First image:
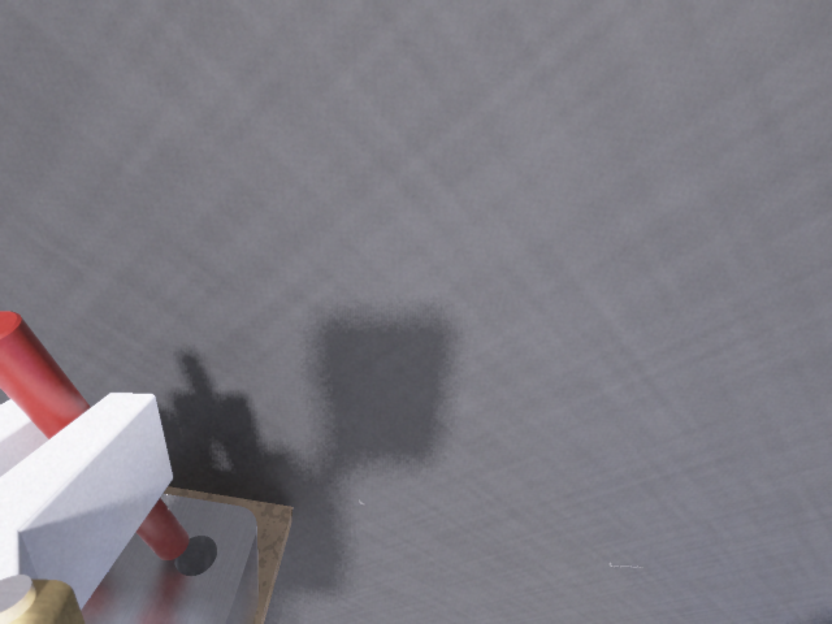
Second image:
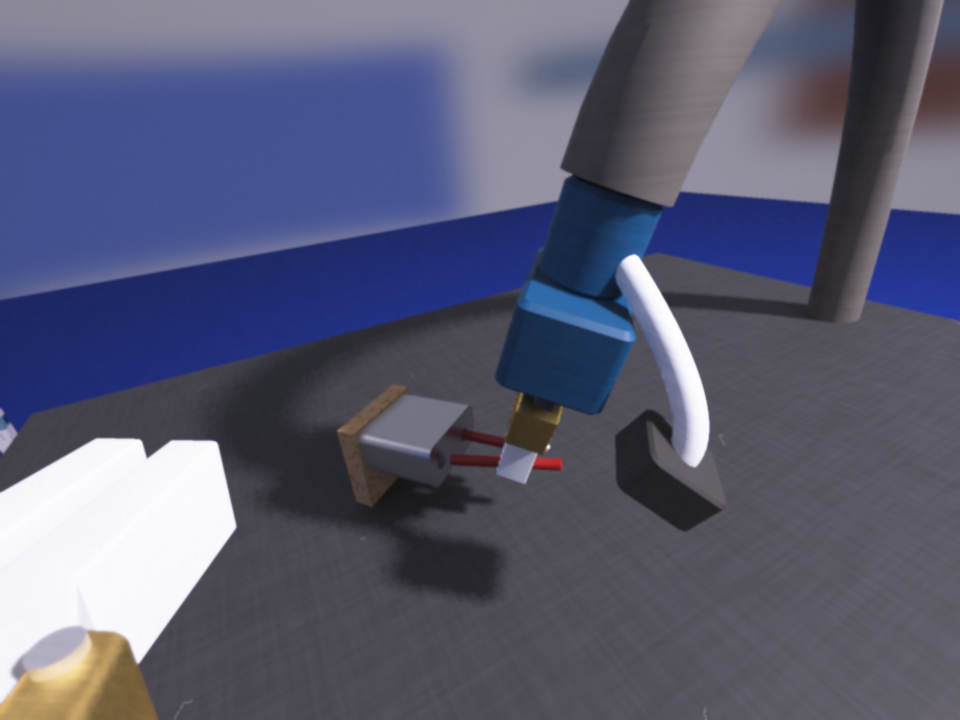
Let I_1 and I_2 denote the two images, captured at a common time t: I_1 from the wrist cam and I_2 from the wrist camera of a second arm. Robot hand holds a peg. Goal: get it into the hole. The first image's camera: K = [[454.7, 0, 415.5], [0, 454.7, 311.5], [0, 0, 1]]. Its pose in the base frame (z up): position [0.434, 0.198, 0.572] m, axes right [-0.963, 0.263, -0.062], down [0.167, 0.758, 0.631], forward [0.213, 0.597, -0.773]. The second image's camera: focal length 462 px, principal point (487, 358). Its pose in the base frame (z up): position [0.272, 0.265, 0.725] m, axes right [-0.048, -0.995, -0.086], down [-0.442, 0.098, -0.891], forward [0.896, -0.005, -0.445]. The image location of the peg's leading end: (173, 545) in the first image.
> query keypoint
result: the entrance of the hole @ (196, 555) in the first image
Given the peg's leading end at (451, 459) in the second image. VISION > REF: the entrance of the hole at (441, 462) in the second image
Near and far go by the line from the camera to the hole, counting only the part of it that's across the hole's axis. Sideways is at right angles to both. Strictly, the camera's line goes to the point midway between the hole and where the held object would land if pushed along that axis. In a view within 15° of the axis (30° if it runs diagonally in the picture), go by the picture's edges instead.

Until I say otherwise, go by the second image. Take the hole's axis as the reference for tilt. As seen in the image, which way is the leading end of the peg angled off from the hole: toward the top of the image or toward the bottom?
bottom
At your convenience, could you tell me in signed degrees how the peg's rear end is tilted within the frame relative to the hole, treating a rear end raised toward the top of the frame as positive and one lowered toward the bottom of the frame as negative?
+10°
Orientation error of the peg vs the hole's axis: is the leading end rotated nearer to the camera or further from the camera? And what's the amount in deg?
nearer, 8 degrees
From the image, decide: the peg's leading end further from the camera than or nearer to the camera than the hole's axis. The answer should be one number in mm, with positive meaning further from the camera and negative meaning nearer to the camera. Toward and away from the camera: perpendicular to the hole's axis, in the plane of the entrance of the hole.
3.5
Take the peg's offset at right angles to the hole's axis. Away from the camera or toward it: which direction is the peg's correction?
Toward the camera.
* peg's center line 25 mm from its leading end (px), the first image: (132, 496)
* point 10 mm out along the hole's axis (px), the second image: (454, 466)
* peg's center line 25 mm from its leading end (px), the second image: (486, 461)
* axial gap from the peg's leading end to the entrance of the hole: 4.8 mm
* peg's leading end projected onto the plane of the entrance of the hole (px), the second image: (445, 458)
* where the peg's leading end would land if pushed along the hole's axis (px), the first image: (176, 553)
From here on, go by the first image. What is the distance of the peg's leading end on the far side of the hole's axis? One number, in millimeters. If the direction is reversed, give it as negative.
2.8
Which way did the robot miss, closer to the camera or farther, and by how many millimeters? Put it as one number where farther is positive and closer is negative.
+2.8 mm
